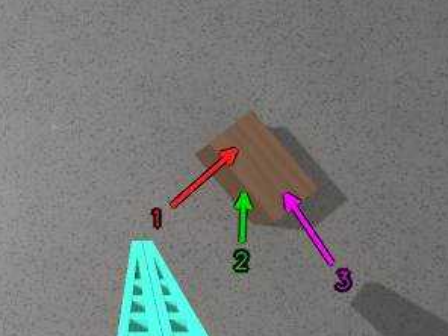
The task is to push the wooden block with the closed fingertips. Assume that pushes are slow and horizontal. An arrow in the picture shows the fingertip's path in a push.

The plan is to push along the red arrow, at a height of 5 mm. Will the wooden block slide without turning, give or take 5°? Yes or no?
No
